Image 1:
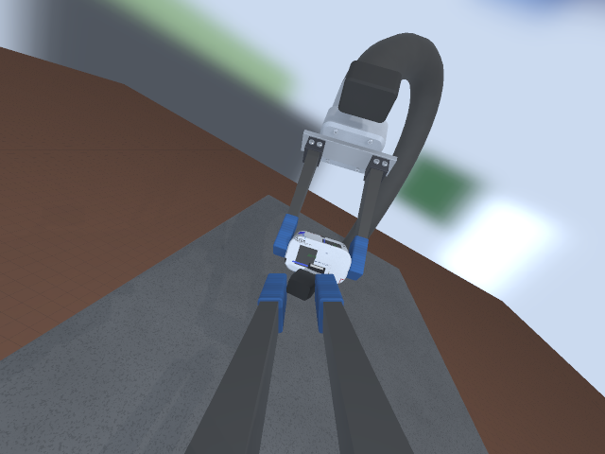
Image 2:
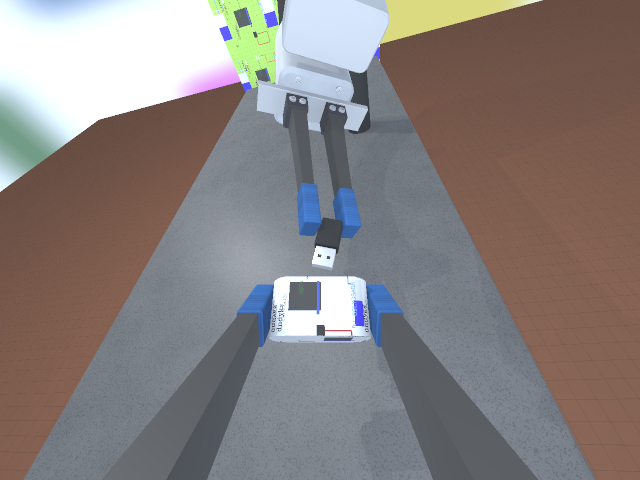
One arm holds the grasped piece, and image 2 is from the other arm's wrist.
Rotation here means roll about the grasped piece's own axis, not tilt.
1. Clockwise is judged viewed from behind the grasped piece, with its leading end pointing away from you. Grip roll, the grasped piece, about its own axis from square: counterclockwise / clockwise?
Clockwise
